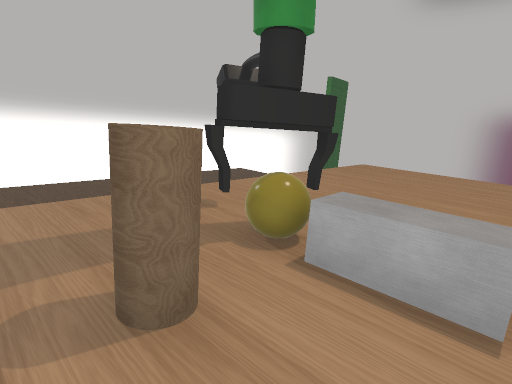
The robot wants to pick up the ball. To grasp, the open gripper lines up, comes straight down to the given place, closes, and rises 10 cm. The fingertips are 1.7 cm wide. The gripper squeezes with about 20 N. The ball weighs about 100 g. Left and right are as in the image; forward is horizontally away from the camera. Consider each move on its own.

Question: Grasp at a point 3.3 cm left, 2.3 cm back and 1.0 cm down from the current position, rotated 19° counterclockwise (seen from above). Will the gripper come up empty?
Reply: Yes

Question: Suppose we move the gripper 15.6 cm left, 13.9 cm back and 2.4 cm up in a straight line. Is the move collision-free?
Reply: No
